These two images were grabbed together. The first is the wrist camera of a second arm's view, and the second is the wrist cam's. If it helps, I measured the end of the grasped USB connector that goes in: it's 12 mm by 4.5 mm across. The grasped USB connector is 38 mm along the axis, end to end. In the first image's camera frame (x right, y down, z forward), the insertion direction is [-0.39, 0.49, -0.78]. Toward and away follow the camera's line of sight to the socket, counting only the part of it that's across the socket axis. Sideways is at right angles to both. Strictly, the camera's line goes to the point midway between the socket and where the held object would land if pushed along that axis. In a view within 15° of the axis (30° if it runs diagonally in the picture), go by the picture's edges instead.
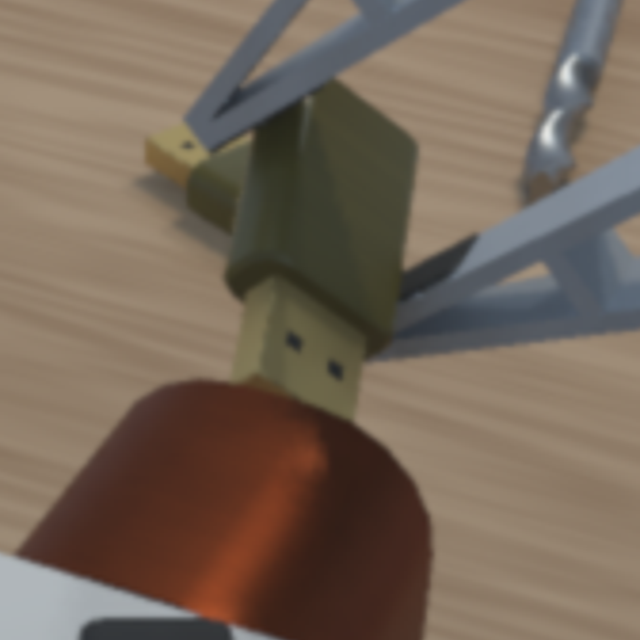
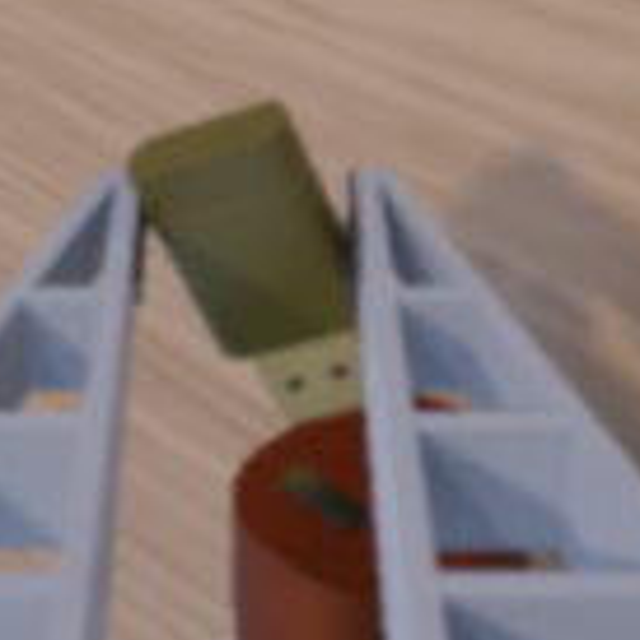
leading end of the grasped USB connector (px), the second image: (335, 400)
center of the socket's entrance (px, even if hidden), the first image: (233, 482)
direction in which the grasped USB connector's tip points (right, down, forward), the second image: [0.38, 0.78, 0.49]
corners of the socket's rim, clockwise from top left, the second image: (270, 481), (301, 462), (378, 514), (347, 536)

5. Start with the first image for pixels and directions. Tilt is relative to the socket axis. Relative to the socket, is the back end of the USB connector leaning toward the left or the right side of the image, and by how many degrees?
Toward the left side, 20 degrees

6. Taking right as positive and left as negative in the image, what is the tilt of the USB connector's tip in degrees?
20°
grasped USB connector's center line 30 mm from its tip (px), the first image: (331, 176)

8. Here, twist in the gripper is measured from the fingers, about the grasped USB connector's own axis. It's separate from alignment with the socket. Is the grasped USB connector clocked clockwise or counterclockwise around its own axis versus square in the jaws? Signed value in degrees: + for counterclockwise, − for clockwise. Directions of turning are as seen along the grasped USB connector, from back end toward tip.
-3
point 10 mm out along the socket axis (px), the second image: (325, 432)
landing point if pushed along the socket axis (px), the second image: (333, 492)
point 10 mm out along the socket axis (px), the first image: (275, 421)

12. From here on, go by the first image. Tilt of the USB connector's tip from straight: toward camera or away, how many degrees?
Away, 10°

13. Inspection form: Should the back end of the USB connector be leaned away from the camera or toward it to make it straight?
The back end should be leaned 10° away from the camera.
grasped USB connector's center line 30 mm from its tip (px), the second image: (234, 198)
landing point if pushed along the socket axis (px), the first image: (232, 496)
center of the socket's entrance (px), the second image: (323, 498)
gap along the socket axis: 13.8 mm

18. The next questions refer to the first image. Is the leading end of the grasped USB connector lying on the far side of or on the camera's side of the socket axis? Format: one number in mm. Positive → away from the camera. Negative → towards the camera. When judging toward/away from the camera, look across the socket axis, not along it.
1.4

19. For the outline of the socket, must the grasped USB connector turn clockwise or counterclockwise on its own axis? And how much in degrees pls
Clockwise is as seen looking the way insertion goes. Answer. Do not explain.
clockwise, 43°
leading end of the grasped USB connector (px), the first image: (290, 413)
